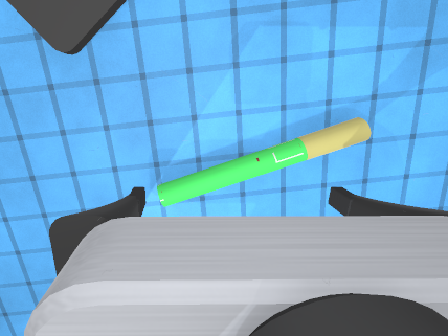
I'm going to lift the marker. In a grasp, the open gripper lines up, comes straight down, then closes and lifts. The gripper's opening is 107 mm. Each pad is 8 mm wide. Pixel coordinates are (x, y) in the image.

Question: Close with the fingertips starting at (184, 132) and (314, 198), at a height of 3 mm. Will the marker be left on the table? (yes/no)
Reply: no
